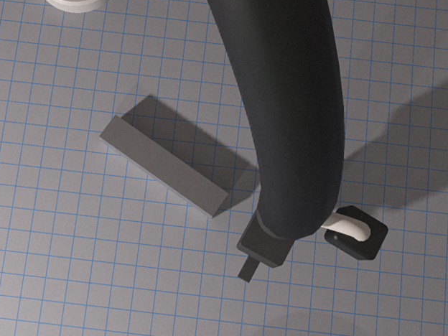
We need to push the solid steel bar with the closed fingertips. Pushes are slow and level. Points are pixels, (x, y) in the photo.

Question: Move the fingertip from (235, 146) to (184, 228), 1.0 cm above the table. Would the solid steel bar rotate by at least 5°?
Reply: Yes

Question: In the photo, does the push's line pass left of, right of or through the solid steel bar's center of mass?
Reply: Right of it

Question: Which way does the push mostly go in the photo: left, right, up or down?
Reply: down
